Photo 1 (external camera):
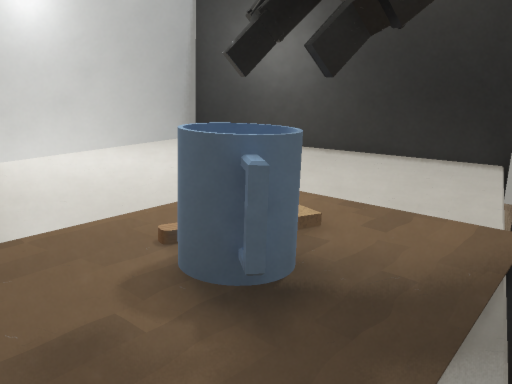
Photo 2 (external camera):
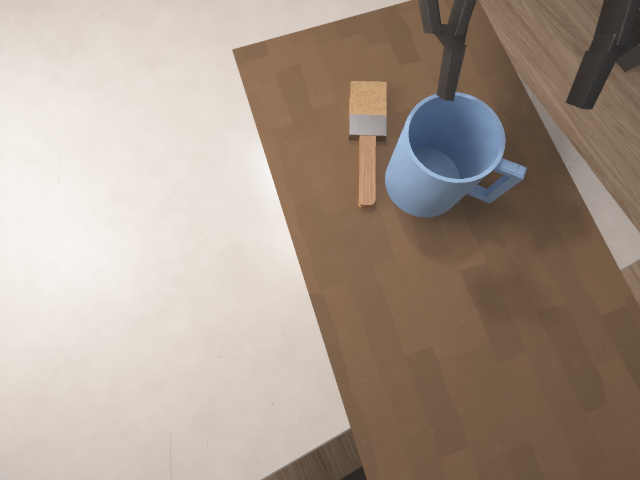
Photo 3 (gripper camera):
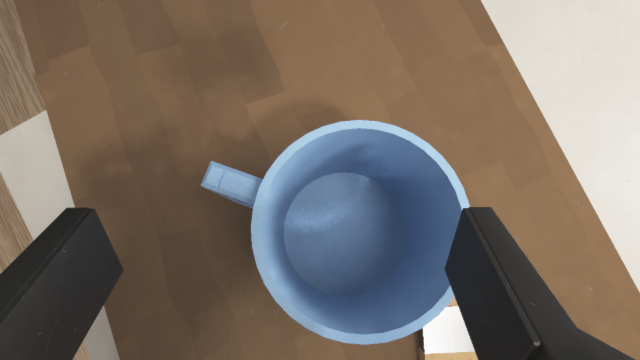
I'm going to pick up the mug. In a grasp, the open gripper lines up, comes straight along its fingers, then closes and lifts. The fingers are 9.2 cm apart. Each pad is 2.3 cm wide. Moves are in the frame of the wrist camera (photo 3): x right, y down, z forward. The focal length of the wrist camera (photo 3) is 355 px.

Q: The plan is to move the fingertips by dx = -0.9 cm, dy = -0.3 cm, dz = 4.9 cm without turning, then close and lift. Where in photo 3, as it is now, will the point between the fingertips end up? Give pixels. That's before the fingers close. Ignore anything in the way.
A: (273, 213)

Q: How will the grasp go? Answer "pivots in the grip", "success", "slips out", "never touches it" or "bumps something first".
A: success
